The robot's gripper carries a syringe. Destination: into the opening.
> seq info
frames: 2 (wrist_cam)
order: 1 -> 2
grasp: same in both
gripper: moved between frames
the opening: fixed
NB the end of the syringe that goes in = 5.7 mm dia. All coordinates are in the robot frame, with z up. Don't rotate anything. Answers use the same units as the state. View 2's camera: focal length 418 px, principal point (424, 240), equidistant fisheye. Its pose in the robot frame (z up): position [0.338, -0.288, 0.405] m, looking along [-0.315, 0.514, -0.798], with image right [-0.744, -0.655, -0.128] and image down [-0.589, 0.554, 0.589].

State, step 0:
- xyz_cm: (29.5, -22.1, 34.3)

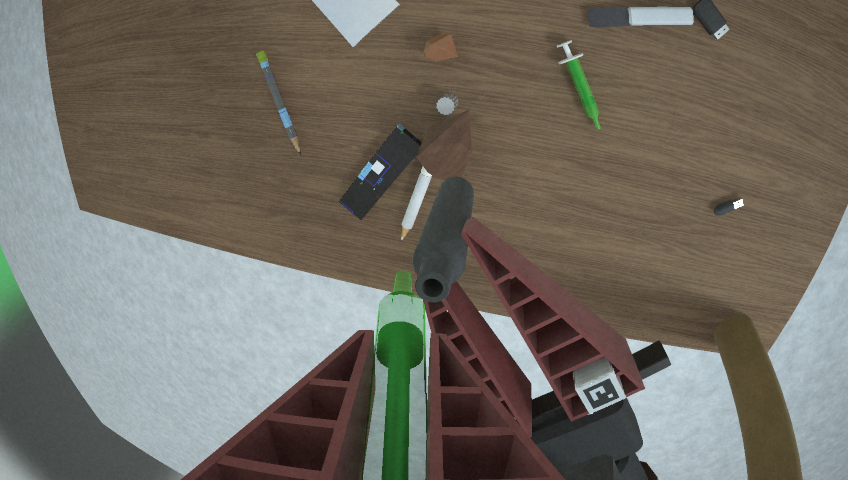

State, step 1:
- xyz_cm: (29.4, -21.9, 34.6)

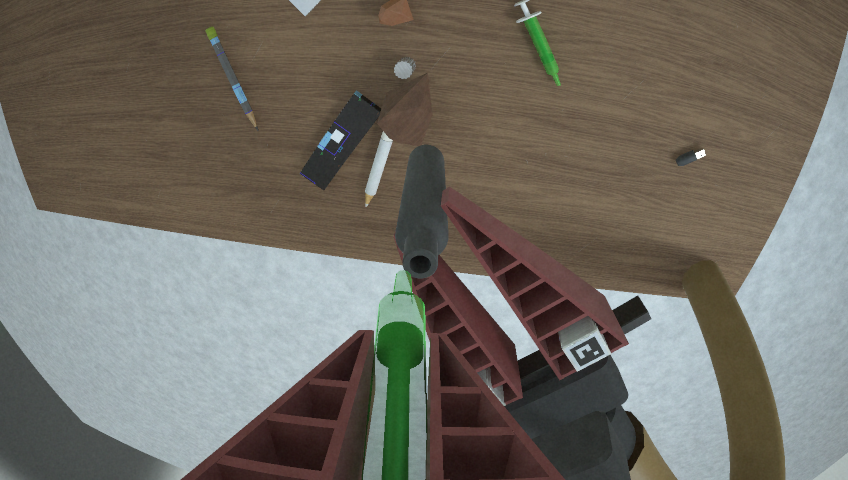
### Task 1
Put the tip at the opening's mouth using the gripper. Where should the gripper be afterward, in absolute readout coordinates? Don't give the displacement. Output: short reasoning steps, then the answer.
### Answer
Now at (29.4, -21.9, 34.6)
Move by (-0.4, -0.1, -0.8)
x: 29.4 - 0.4 = 29.0
y: -21.9 - 0.1 = -22.0
z: 34.6 - 0.8 = 33.8
Answer: (29.0, -22.0, 33.8)
